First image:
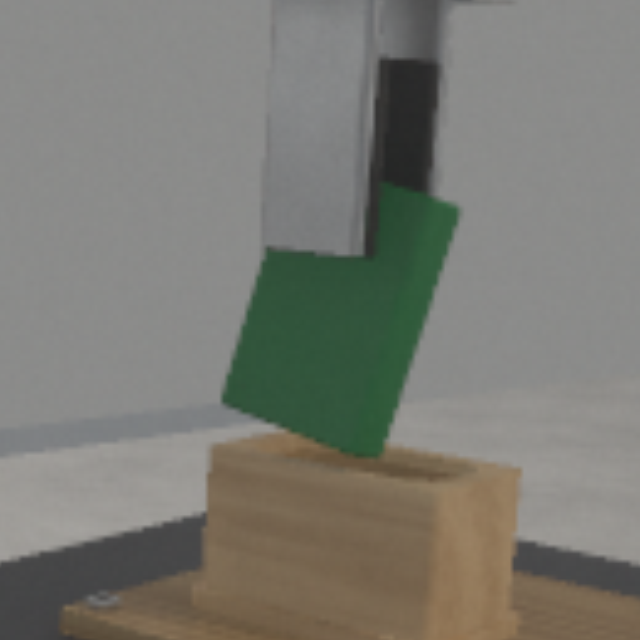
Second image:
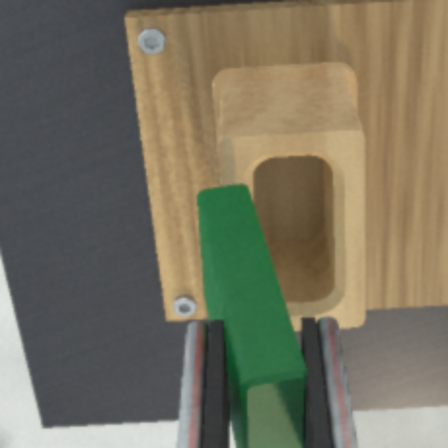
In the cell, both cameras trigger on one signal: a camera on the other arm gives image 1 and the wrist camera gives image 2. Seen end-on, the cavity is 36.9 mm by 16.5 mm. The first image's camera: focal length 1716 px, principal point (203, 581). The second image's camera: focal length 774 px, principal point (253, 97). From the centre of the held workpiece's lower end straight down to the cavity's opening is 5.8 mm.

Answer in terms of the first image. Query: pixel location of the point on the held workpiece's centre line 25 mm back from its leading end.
(342, 289)
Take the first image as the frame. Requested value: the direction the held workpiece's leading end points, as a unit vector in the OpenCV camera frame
[-0.29, 0.93, 0.22]
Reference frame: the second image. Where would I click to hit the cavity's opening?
(295, 238)
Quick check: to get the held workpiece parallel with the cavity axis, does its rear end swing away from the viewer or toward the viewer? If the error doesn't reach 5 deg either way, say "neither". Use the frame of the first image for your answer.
neither
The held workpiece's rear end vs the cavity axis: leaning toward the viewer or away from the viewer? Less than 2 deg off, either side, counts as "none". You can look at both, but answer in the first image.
Away
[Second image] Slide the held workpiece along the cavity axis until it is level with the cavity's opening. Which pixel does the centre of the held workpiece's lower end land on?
(225, 225)
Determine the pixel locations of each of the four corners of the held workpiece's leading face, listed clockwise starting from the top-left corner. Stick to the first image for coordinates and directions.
(220, 403), (249, 407), (378, 459), (350, 456)
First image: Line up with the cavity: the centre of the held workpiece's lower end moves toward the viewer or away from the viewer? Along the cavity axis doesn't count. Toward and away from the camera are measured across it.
Away
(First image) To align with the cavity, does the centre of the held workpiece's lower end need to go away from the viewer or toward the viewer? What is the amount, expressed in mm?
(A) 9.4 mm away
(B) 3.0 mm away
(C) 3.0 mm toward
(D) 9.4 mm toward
A
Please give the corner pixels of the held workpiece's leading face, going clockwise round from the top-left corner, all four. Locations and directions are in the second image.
(199, 190), (244, 183), (247, 288), (207, 295)
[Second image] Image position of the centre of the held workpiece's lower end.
(224, 242)
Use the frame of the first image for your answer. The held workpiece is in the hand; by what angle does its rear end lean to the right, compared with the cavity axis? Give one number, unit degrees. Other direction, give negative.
+14
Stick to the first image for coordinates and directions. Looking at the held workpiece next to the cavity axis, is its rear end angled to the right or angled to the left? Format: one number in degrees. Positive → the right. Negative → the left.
+14
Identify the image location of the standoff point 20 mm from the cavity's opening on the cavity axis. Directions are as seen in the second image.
(302, 302)
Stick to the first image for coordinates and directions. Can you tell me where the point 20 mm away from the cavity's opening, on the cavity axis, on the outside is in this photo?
(371, 344)
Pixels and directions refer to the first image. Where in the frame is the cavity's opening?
(363, 457)
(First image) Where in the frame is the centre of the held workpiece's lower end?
(298, 431)
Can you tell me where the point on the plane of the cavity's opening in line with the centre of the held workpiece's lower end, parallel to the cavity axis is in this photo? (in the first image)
(296, 464)
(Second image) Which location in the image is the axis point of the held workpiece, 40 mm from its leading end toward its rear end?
(270, 420)
